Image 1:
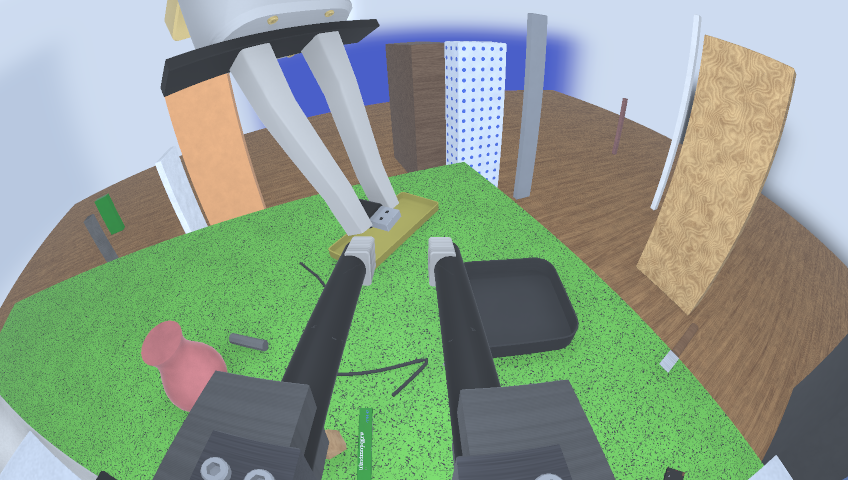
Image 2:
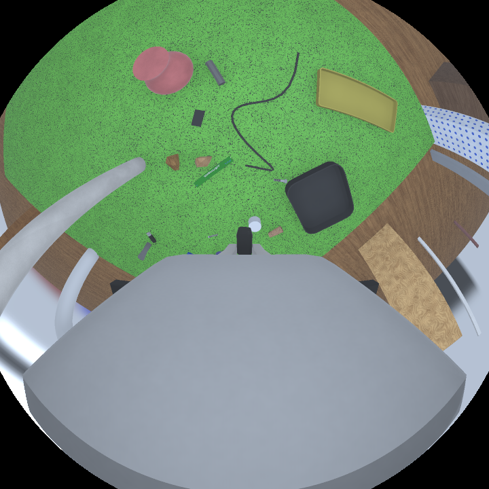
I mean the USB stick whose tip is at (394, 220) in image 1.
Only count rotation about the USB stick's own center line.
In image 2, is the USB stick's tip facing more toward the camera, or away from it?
away

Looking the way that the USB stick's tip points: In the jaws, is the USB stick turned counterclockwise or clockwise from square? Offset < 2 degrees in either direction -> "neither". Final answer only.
clockwise
